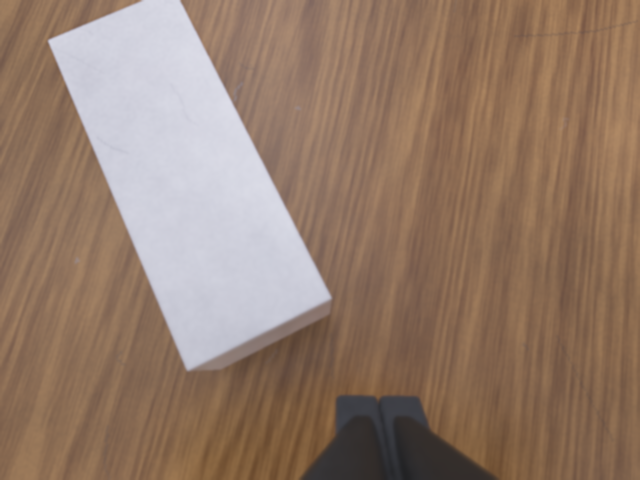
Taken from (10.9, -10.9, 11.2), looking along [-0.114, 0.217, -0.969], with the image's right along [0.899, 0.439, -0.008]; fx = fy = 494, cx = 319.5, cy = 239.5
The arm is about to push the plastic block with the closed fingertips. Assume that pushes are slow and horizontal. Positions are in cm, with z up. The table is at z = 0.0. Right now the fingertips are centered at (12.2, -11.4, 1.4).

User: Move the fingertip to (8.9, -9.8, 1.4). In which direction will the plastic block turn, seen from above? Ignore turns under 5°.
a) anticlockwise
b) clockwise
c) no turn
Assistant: c
